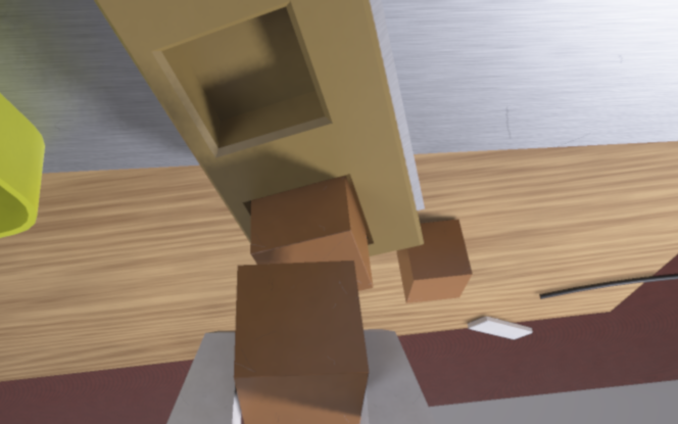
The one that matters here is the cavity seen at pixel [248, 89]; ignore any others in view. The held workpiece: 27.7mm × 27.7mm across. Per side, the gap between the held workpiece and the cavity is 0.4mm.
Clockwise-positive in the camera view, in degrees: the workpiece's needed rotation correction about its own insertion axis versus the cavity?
-18°
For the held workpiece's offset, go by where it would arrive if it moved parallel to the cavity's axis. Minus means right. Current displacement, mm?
-11.1 mm
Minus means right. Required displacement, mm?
11.1 mm
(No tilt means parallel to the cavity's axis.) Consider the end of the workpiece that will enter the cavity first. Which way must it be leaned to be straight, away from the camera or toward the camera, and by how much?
Toward the camera, 3°
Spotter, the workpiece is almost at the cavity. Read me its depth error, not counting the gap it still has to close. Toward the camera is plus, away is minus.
-39.1 mm
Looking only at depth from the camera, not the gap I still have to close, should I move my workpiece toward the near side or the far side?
Toward the near side.
